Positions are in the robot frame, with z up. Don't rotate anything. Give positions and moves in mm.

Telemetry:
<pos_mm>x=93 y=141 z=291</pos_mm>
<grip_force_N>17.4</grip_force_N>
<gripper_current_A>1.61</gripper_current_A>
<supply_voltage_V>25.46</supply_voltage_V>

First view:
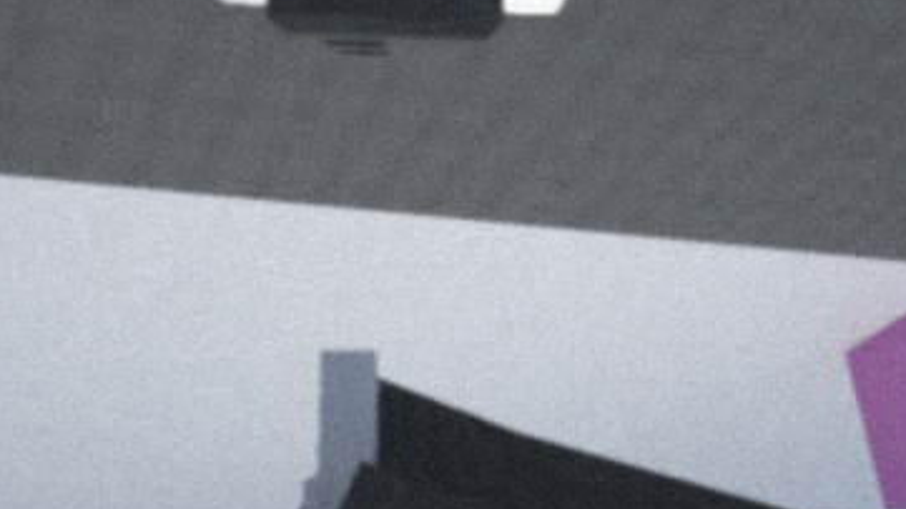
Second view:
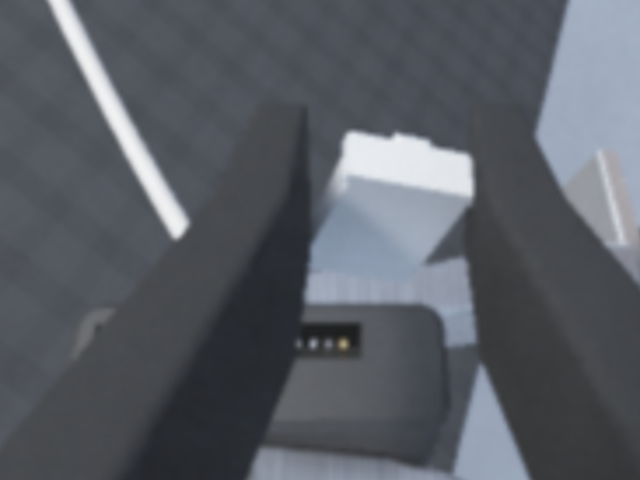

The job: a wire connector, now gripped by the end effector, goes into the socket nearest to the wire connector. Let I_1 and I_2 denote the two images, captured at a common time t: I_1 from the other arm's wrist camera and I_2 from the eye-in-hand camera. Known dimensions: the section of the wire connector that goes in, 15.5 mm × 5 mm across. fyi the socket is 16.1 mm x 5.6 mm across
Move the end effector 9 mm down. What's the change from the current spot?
x=0 y=0 z=-9
